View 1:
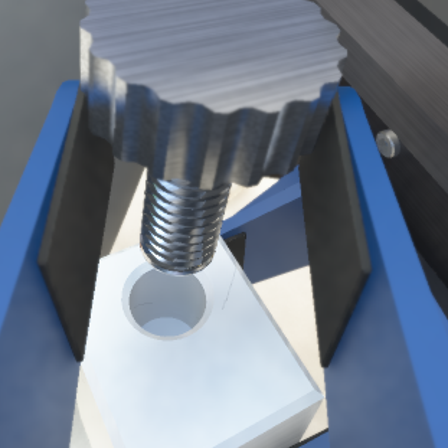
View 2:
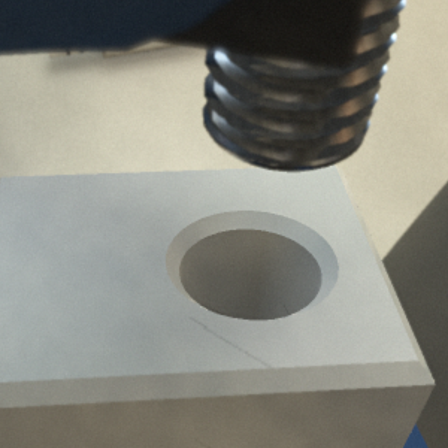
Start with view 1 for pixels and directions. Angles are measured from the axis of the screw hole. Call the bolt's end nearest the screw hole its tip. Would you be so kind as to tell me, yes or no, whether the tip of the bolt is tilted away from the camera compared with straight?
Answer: No
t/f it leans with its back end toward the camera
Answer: false
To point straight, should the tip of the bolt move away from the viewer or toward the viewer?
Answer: away
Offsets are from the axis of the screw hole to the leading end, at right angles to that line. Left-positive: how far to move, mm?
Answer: 0.9 mm
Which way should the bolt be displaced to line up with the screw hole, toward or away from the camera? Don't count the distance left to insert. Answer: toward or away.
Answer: toward
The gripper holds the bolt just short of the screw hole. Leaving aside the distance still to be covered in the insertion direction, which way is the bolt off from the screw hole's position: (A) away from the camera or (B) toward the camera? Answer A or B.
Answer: A
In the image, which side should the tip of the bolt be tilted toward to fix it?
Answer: Right
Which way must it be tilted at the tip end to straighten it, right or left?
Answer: right
